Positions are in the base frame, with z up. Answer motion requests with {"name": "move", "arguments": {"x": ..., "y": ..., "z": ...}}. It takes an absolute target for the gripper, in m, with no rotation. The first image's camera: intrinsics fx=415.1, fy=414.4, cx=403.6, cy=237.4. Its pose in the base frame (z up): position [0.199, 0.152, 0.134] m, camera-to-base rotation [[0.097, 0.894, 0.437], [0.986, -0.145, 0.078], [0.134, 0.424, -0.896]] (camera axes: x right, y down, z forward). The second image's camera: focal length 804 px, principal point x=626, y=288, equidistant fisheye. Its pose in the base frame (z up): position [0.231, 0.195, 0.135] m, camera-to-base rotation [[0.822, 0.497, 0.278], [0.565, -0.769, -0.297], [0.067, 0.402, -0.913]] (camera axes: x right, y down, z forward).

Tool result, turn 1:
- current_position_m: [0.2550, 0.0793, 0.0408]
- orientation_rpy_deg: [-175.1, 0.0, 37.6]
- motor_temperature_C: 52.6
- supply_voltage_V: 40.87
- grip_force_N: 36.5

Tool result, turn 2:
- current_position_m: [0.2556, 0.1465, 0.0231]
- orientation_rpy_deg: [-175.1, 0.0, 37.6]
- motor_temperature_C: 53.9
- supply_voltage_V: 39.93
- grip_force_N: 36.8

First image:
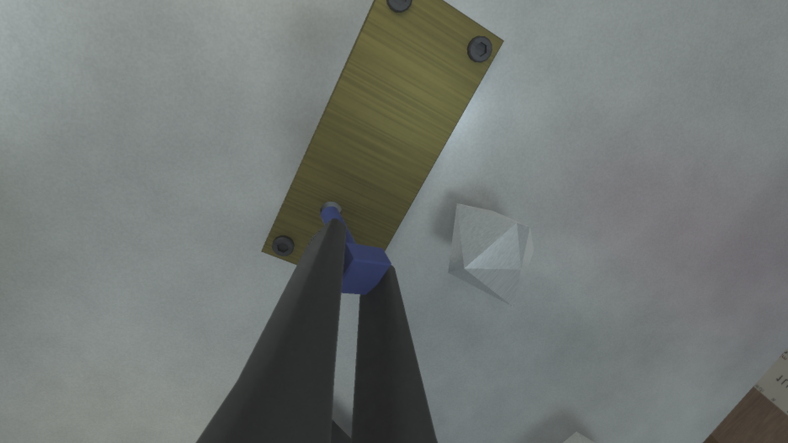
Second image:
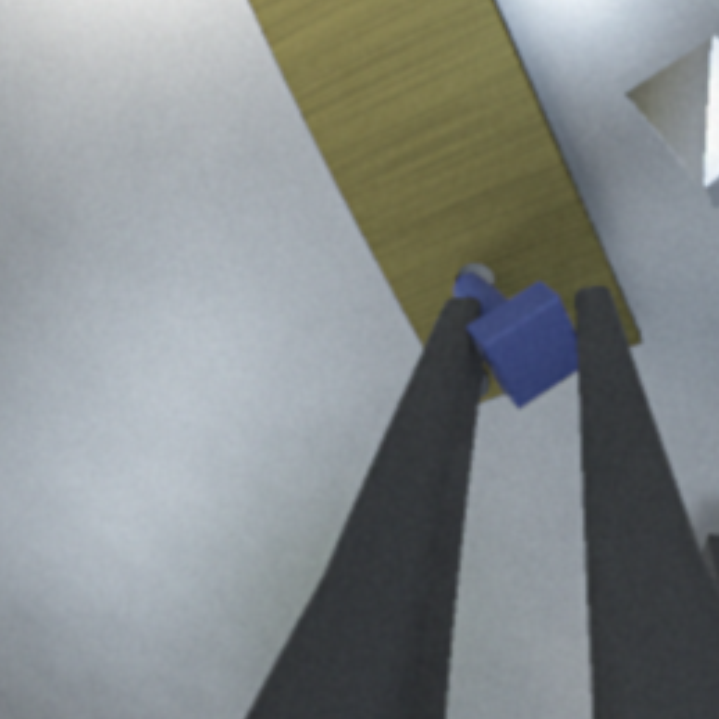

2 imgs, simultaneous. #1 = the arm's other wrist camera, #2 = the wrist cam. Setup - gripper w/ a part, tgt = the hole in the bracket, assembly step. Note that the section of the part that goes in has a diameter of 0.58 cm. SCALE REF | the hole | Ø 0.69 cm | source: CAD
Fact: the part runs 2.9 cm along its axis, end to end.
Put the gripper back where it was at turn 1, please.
{"name": "move", "arguments": {"x": 0.2550, "y": 0.0793, "z": 0.0408}}
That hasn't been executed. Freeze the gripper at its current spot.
{"name": "move", "arguments": {"x": 0.2556, "y": 0.1465, "z": 0.0231}}
